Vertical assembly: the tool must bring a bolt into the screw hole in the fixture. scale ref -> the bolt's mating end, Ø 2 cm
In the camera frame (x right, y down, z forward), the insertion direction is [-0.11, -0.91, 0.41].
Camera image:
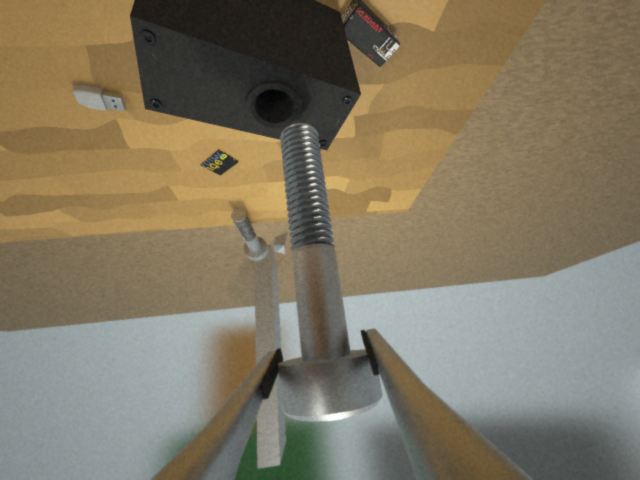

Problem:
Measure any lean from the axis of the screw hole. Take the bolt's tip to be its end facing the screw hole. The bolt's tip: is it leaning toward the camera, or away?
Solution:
toward
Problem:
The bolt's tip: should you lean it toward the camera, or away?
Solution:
away
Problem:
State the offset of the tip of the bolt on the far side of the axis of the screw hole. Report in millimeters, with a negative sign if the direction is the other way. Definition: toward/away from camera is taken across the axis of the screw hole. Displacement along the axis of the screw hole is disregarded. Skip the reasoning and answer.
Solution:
2.5
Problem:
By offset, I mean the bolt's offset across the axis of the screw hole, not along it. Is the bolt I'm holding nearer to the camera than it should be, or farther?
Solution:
It's farther than it should be.
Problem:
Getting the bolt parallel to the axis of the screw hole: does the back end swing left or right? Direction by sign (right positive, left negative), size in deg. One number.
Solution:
-1
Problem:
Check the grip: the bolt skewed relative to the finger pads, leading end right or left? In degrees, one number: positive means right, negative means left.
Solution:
5
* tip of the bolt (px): (299, 135)
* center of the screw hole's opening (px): (274, 109)
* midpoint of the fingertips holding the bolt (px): (321, 344)
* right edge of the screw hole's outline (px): (294, 109)
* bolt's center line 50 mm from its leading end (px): (310, 225)
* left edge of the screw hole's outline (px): (254, 110)
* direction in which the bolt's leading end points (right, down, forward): [-0.13, -0.94, 0.31]
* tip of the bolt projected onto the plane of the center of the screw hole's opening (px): (296, 112)
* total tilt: 6 degrees
